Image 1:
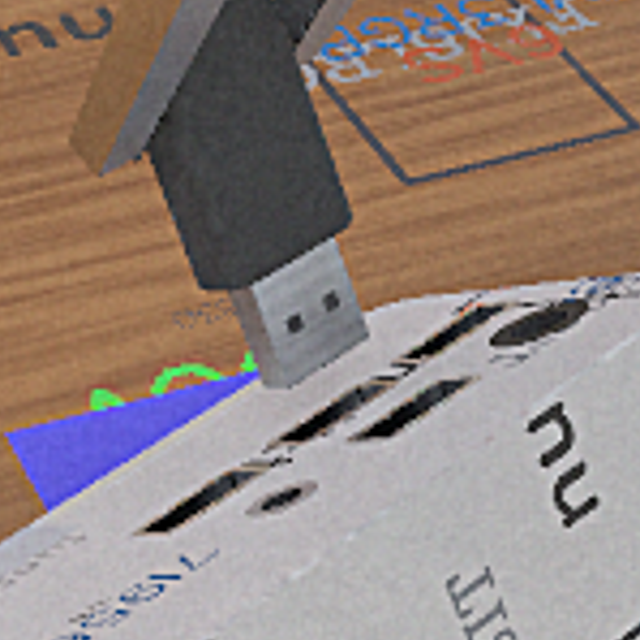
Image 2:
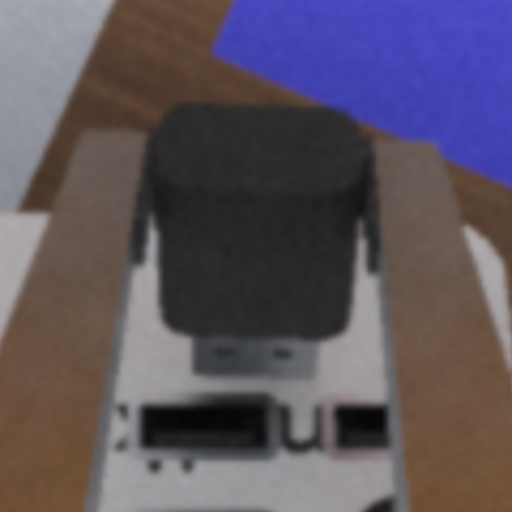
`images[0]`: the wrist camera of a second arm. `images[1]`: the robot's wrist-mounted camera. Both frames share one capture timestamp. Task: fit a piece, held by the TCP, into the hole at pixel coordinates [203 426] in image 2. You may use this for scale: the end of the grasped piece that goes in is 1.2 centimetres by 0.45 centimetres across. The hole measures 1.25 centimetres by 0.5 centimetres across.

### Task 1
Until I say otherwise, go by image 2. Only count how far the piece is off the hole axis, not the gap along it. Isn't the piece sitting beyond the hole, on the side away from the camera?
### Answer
Yes
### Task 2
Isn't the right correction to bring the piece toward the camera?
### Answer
Yes
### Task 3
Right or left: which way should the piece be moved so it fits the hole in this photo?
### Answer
left
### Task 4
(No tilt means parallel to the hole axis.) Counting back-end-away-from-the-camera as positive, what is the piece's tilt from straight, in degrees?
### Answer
-3 degrees
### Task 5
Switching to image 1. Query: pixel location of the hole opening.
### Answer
[332, 413]
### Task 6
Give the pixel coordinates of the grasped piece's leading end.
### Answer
[317, 363]
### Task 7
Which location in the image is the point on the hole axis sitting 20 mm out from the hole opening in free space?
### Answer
[259, 231]
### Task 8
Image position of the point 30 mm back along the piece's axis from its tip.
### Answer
[216, 91]
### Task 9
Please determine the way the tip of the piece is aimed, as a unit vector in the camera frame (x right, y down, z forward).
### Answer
[0.37, 0.88, 0.29]
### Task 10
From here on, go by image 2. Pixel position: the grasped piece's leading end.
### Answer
[254, 357]
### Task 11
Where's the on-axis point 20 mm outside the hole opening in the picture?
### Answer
[202, 320]
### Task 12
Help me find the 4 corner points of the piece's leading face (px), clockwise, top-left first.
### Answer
[193, 334], [317, 338], [316, 381], [191, 377]
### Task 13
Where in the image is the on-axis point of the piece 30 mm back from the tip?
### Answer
[258, 198]
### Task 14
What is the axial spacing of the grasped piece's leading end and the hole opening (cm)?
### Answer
0.36 cm
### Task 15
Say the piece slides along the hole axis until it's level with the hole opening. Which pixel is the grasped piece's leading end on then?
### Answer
[254, 375]
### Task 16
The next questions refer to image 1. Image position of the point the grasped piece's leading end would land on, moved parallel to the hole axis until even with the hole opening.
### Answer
[330, 394]
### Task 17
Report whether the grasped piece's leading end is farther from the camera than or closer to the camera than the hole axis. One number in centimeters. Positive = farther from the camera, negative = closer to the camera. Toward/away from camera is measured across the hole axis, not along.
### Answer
0.73
